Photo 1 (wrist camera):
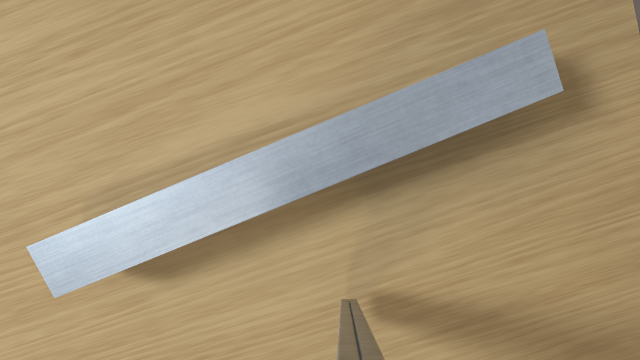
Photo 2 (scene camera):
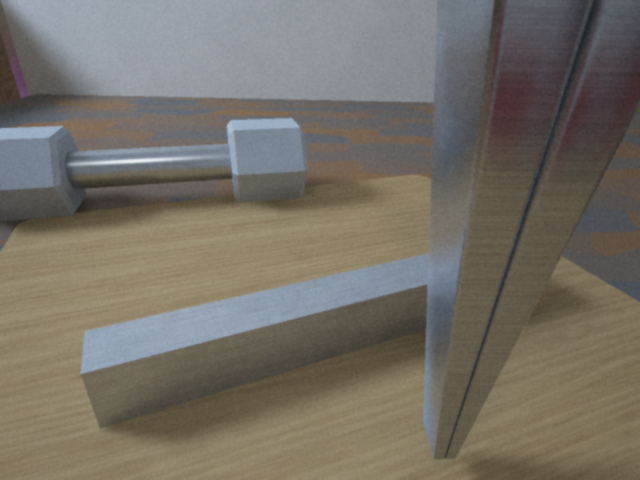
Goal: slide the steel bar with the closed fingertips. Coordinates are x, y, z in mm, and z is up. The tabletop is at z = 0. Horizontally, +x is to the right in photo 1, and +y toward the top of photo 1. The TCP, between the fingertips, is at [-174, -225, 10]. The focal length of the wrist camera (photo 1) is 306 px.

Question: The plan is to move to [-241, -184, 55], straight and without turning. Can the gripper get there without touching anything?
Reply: Yes

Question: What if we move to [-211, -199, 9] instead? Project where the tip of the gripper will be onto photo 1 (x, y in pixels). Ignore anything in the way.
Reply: [252, 245]

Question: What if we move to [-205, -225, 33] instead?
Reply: [257, 350]
